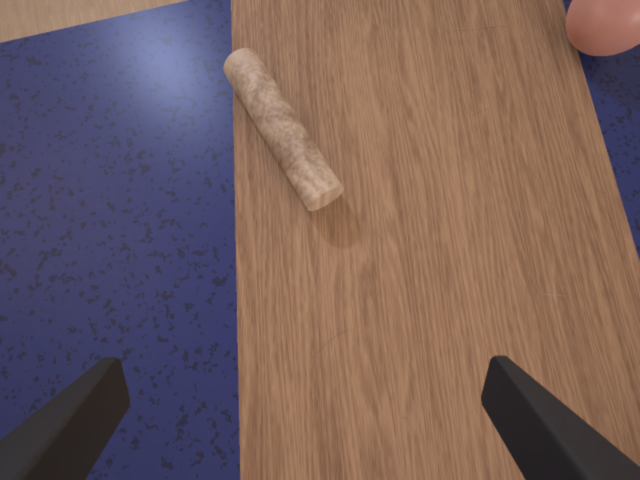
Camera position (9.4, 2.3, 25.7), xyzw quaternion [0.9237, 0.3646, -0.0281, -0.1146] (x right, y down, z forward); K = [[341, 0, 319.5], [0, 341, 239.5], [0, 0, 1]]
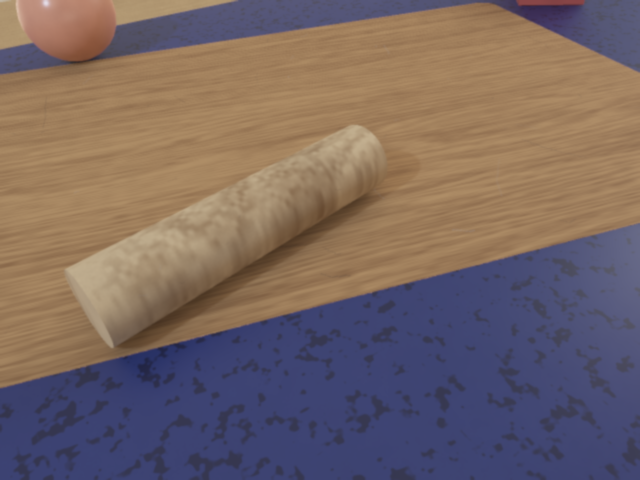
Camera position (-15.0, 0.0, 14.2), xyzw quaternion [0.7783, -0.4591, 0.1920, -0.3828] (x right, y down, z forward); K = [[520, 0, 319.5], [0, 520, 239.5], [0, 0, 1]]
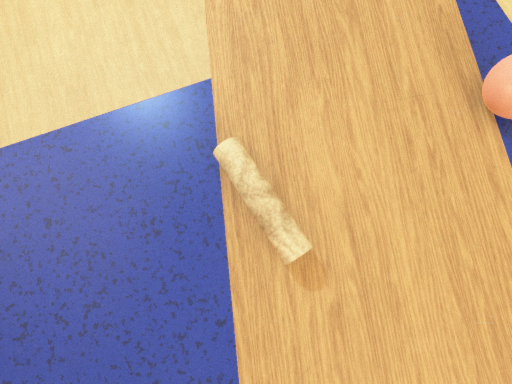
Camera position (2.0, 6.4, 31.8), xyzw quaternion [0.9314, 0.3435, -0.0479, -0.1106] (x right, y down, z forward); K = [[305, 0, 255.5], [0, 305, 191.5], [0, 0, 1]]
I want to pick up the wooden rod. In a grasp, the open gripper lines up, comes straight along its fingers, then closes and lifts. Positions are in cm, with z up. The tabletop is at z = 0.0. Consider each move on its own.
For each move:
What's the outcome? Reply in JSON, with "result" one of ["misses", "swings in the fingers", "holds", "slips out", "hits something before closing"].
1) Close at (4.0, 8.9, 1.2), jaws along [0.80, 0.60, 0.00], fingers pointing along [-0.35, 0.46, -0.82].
{"result": "slips out"}
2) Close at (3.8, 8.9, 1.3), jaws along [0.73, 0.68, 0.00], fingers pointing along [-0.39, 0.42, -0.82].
{"result": "slips out"}
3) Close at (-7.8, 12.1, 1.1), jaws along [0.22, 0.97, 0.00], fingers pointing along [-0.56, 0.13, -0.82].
{"result": "holds"}
